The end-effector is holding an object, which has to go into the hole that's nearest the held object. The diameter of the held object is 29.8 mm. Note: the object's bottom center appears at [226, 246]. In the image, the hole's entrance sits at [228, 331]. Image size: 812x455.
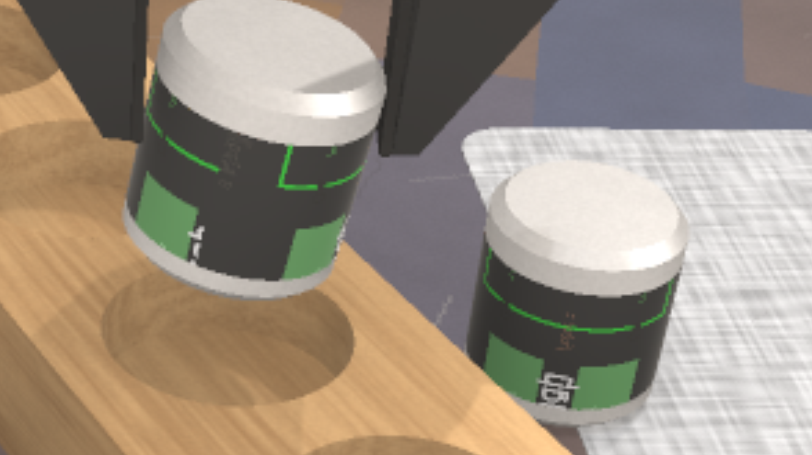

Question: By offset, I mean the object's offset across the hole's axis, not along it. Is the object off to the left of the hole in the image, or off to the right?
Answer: It's off to the left.

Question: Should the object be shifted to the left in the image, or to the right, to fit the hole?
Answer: It should be shifted to the right.

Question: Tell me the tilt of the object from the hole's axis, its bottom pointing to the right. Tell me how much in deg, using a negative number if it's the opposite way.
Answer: -9.2

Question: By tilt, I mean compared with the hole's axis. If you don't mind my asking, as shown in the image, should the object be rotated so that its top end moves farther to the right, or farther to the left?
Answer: Its top end should move 9.2° farther to the left.
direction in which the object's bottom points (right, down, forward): [-0.25, 0.73, 0.63]
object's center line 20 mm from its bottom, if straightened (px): [235, 115]
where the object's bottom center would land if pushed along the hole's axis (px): [223, 287]
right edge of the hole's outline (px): [354, 341]
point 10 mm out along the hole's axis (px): [233, 268]

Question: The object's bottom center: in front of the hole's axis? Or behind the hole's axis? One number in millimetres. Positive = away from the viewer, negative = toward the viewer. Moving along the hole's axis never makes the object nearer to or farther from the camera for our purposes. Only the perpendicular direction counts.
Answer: +10.9

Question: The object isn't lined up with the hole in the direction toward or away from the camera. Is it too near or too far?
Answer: Too far
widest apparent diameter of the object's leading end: 187 px
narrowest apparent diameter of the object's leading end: 96 px
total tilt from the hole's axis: 9.2°
